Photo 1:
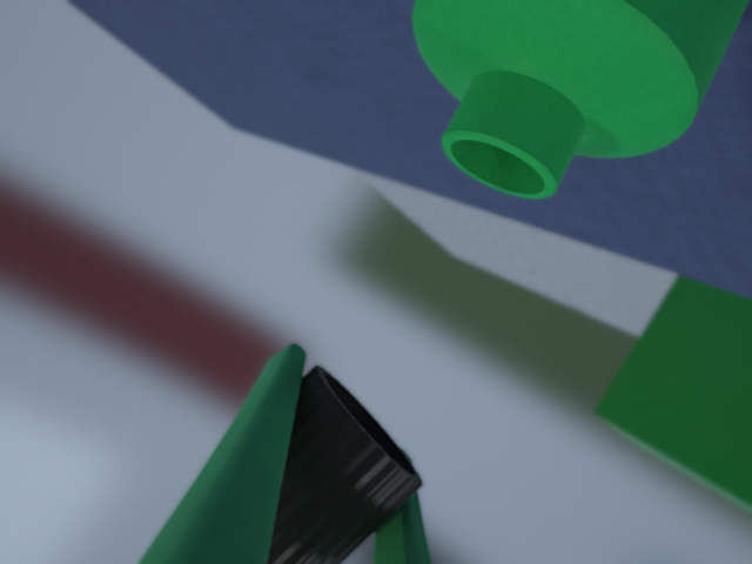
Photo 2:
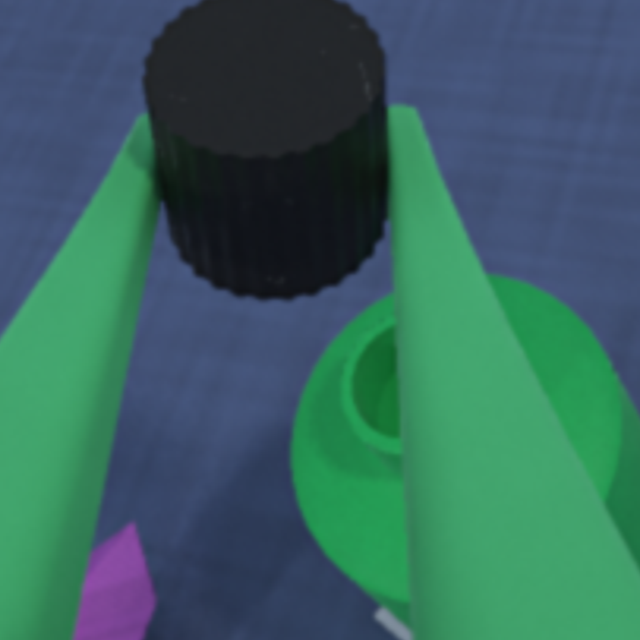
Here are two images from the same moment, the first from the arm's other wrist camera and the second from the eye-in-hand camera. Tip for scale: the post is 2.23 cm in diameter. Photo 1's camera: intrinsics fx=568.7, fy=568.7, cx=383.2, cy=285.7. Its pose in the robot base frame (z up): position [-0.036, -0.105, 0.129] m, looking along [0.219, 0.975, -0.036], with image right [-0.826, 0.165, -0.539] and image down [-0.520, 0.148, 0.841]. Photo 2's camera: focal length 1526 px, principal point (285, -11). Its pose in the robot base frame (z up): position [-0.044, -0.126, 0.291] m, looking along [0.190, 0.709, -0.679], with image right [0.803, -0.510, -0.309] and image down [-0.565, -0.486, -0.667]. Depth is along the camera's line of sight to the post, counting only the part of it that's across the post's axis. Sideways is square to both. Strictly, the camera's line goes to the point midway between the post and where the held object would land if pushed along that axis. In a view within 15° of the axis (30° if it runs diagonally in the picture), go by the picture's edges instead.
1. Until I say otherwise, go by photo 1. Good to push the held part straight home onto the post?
Not yet. Tilt the held part's tail end 20 degrees right, pivoting on its leading end. Then guide it straight on.
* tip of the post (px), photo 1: (496, 168)
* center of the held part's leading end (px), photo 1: (369, 422)
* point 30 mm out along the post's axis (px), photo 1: (421, 317)
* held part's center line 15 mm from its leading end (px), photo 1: (304, 483)
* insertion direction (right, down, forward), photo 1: [0.45, -0.89, 0.08]
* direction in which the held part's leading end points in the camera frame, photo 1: [0.73, -0.68, 0.07]
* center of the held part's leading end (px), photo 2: (278, 209)
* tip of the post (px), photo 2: (410, 378)
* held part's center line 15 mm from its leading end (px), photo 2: (269, 126)
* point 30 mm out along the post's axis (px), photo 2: (336, 284)
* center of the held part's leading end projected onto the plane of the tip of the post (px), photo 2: (410, 377)
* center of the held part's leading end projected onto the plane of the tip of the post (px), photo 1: (496, 168)
